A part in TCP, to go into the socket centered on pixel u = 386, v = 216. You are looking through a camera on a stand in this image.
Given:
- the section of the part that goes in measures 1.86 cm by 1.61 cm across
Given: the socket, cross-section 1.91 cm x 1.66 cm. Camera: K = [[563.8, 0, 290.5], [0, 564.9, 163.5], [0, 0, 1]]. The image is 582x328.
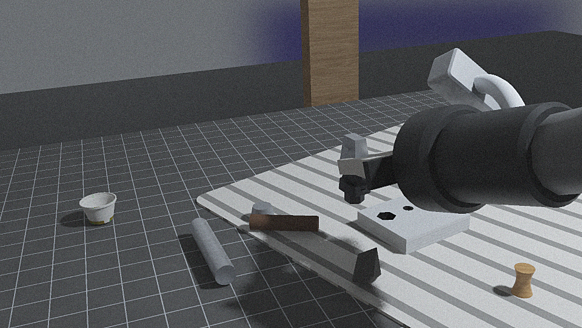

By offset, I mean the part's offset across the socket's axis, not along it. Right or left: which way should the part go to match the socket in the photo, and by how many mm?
Right, 29.6 mm
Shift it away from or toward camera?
Away
